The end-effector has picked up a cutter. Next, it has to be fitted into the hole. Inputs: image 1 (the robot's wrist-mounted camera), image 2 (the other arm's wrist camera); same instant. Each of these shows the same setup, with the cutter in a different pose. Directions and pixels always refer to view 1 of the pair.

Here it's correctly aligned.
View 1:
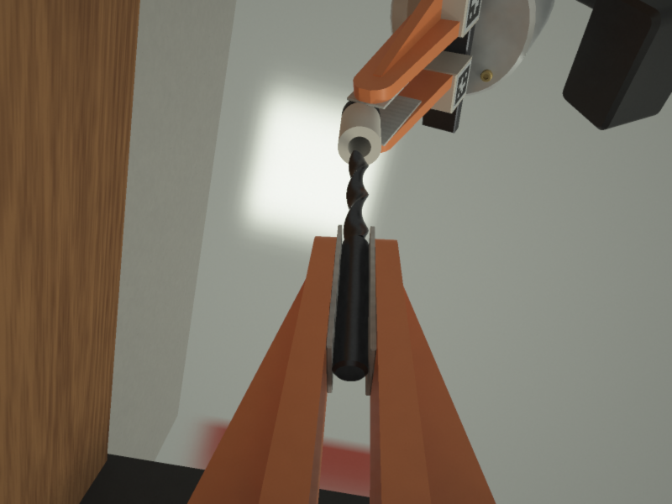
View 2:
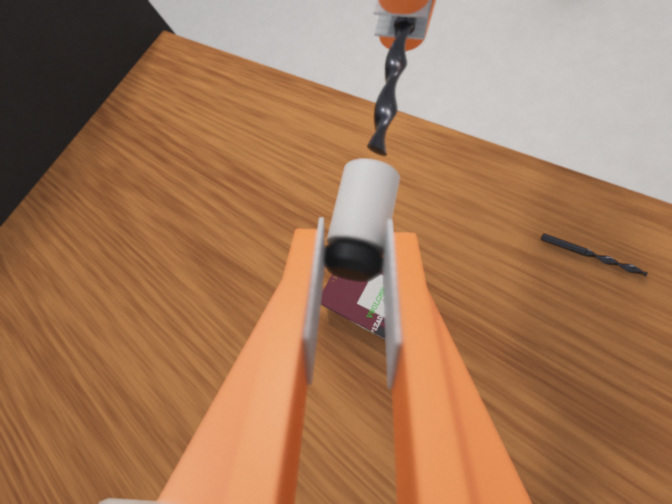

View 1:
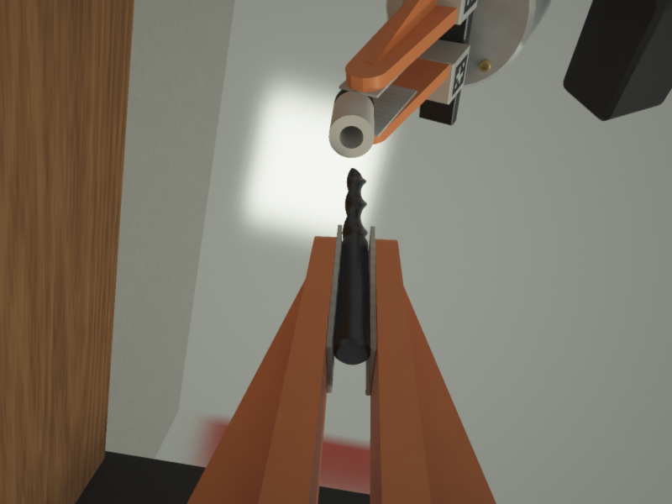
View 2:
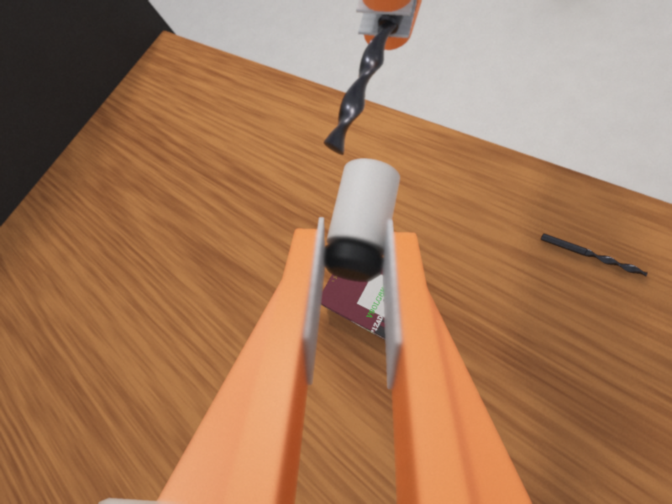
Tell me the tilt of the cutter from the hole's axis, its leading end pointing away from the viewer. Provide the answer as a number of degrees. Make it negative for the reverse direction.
9
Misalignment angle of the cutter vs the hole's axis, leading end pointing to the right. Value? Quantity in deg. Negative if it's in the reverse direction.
0
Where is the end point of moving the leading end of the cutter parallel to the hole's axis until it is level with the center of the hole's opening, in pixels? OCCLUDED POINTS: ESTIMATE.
[357, 168]

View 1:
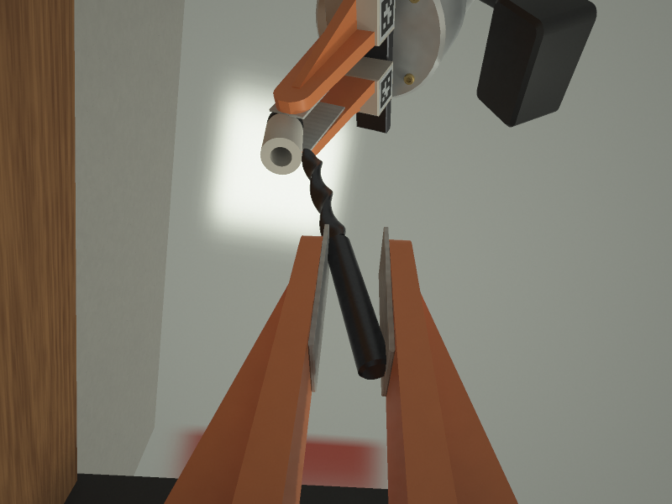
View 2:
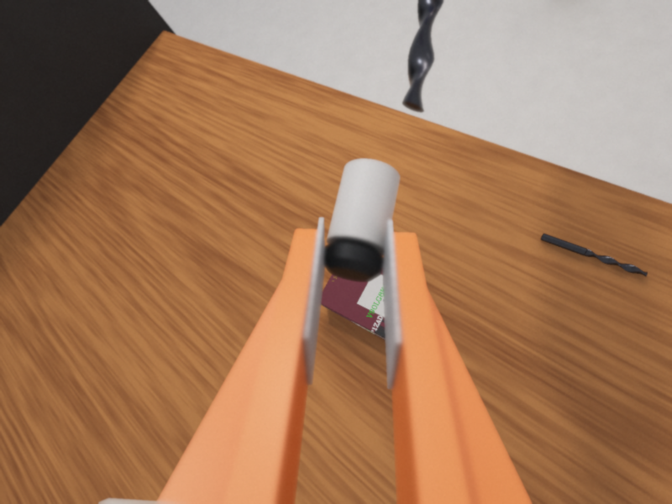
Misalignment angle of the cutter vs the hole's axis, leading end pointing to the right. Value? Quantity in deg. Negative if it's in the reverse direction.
-9
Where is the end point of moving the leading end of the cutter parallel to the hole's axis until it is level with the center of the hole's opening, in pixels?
[310, 135]
